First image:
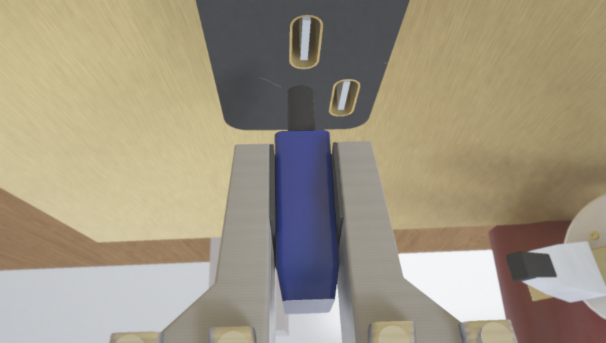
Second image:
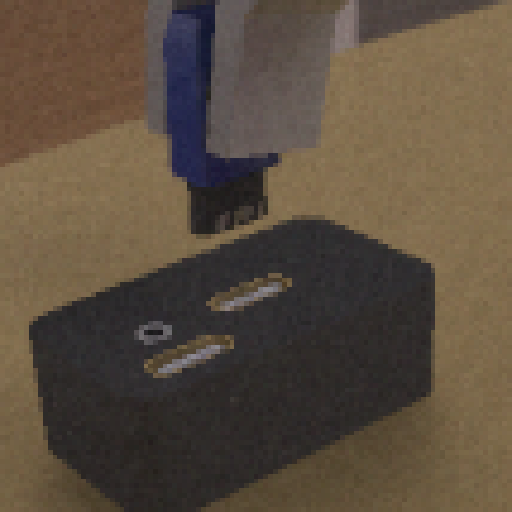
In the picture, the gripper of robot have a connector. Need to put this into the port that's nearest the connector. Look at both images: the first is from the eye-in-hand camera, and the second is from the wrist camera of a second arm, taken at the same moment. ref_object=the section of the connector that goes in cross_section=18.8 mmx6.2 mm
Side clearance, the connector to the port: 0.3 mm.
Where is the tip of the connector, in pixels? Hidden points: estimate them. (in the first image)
(300, 108)
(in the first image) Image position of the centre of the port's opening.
(305, 44)
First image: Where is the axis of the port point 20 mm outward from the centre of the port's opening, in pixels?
(308, 113)
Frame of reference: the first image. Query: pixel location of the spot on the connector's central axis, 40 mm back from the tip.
(306, 274)
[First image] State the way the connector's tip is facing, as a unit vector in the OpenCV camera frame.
[-0.03, -0.90, 0.43]
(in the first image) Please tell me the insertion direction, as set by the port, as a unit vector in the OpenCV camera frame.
[-0.03, -0.92, 0.40]
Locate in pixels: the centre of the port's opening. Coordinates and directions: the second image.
(250, 293)
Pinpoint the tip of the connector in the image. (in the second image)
(229, 223)
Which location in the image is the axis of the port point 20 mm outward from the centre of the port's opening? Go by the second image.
(244, 207)
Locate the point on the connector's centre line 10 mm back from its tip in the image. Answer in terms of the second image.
(227, 178)
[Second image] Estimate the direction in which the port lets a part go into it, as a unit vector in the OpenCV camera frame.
[0.07, 0.83, 0.55]
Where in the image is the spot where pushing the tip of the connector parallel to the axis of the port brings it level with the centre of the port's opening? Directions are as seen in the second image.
(234, 294)
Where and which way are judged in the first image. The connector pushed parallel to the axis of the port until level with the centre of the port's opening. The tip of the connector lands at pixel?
(297, 51)
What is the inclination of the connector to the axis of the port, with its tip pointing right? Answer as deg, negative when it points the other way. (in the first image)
-0.1
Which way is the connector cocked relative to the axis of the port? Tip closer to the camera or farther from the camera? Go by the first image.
farther
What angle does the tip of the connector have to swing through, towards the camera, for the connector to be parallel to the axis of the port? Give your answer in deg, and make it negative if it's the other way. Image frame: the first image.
1.9
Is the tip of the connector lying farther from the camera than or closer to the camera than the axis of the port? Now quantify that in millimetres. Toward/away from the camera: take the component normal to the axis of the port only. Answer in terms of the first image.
farther, 3 mm
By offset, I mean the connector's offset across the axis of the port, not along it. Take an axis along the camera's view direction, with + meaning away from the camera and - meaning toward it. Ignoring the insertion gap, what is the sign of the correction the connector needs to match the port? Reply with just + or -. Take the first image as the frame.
-
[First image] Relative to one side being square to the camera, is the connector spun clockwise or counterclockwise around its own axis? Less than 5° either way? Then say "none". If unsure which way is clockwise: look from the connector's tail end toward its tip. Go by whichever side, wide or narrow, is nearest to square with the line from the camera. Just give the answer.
none
